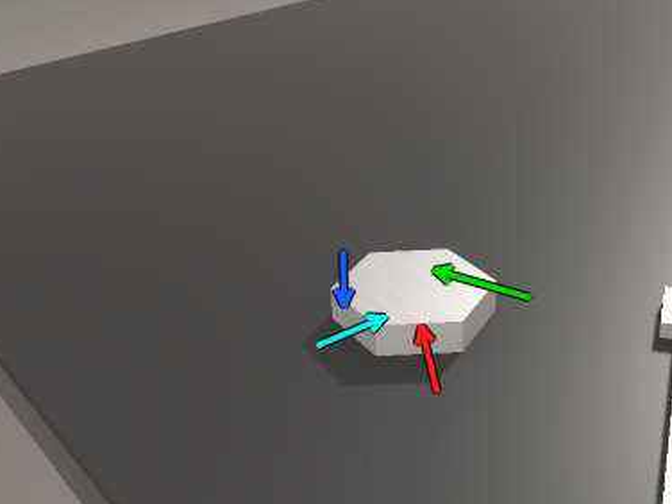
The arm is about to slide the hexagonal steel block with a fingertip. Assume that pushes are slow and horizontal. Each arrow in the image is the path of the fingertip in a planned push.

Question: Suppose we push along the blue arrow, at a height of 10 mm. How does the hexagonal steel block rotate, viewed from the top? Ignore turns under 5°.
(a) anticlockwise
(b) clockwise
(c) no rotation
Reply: a
